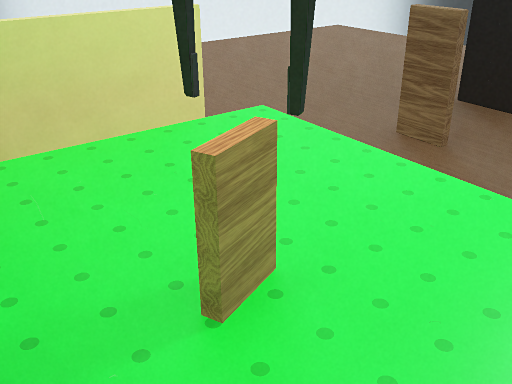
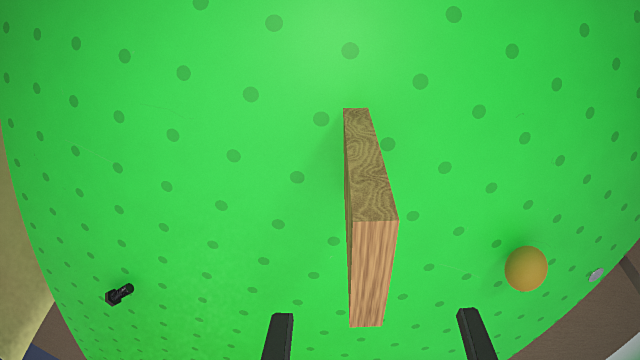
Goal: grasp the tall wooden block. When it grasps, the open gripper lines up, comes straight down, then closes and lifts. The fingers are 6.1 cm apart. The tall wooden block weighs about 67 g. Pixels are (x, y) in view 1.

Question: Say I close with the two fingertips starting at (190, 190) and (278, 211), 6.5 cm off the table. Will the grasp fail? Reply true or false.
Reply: false
